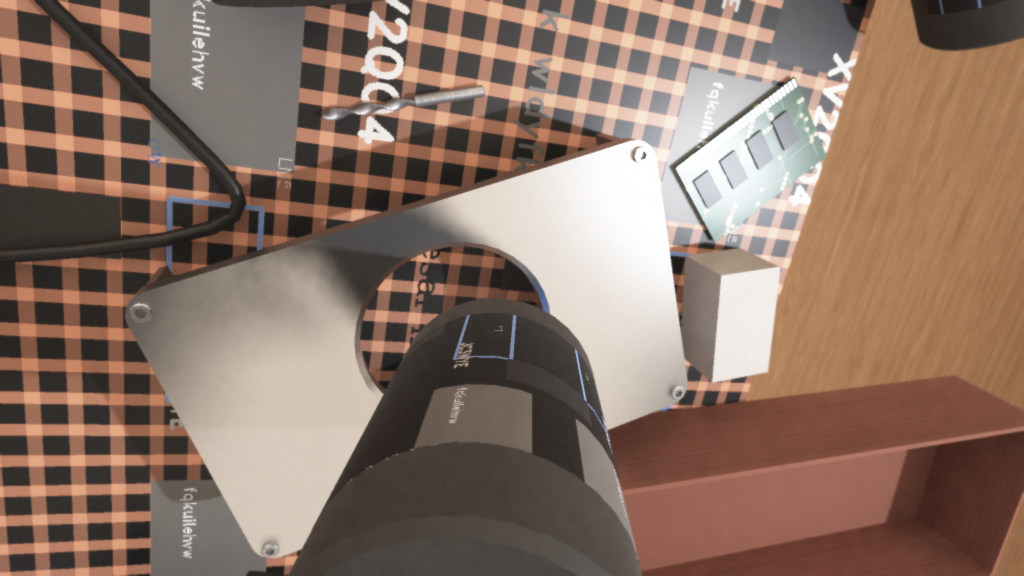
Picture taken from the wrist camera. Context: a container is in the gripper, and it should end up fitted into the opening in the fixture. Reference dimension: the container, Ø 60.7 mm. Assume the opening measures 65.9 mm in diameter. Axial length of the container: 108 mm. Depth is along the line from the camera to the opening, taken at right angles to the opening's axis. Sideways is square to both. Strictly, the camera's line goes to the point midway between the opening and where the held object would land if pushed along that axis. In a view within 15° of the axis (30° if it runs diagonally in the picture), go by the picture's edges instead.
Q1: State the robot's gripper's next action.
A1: Tilt the container's back end 14° right and 12° to the far side, pivoting on its leading end. Move the container 4 mm left and 7 mm to the near side. Then slide it straight in.

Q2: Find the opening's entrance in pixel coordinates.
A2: (457, 338)

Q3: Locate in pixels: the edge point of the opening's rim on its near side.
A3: (417, 258)

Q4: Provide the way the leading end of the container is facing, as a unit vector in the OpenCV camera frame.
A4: [0.03, -0.27, 0.96]

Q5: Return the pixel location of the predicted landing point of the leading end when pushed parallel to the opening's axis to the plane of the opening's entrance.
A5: (475, 348)
